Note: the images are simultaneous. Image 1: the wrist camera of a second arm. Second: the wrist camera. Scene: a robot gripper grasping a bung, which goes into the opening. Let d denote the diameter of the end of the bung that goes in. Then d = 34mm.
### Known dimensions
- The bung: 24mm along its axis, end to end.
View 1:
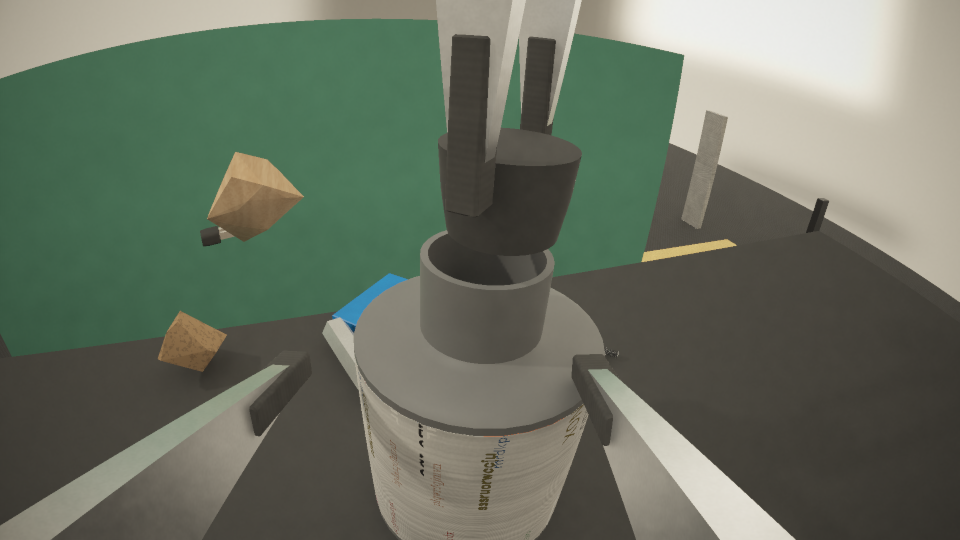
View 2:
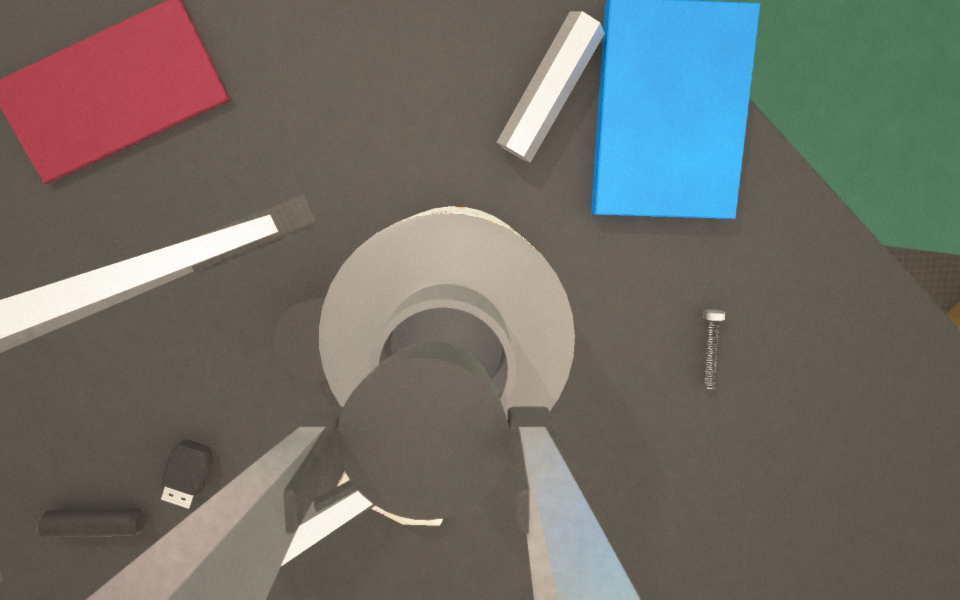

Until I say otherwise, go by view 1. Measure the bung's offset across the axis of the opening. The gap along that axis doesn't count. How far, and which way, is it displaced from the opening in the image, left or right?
3 mm right
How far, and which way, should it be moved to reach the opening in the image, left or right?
3 mm left
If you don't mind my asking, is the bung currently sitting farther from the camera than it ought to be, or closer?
closer
